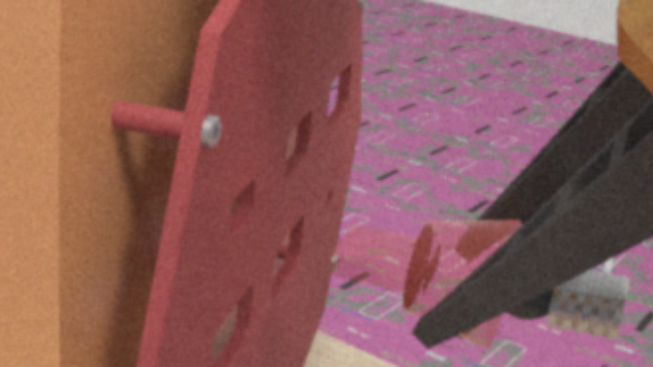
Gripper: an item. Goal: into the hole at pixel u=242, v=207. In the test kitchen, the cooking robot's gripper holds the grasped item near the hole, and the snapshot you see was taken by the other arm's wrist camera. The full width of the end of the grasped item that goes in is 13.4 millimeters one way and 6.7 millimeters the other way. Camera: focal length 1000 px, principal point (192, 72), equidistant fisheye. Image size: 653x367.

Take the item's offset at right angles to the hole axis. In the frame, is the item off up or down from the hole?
down

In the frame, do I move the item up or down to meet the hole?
up

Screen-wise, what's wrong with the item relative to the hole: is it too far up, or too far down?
It's too far down on the screen.

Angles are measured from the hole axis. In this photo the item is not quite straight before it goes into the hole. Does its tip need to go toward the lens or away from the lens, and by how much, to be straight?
Toward the lens, 5.9°

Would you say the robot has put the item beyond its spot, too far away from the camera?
Yes

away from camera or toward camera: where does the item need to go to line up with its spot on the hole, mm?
toward camera, 20.5 mm

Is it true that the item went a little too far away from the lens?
Yes
